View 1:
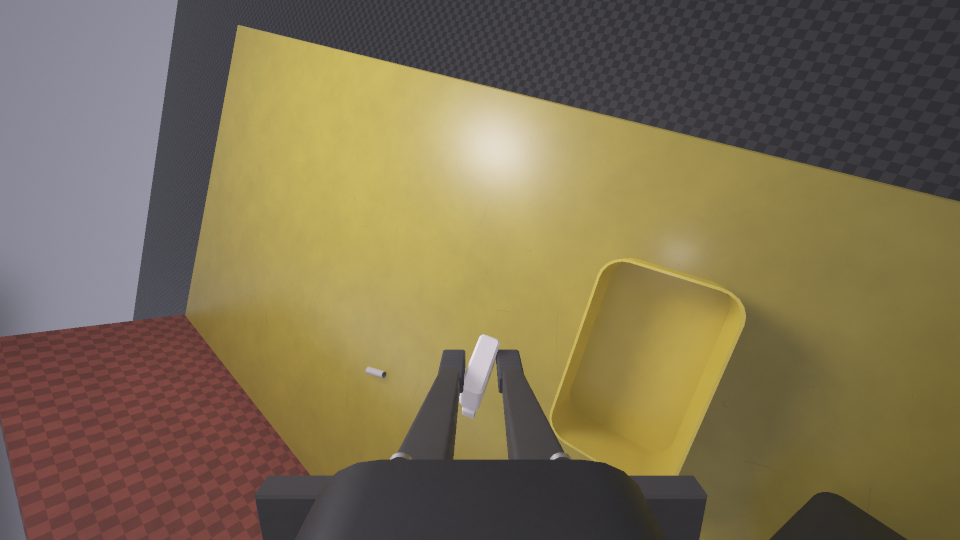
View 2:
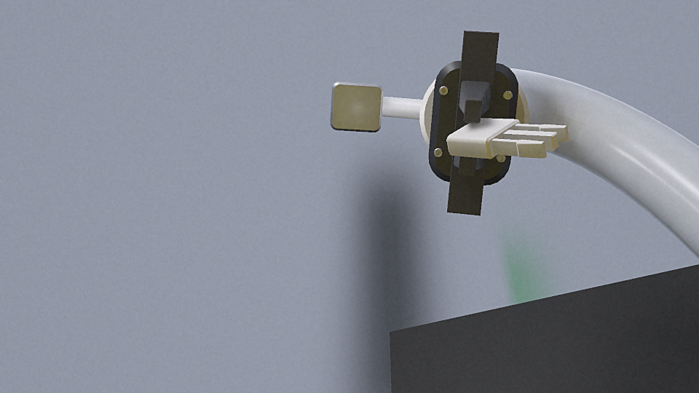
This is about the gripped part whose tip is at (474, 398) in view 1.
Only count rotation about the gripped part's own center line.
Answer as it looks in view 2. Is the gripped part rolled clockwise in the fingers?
No
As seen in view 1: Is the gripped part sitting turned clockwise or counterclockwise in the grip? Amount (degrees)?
Clockwise, 20°
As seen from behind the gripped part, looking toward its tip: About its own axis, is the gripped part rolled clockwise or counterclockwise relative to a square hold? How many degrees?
Clockwise, 20°
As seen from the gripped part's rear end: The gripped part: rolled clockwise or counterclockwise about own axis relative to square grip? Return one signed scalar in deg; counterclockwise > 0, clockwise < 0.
-20
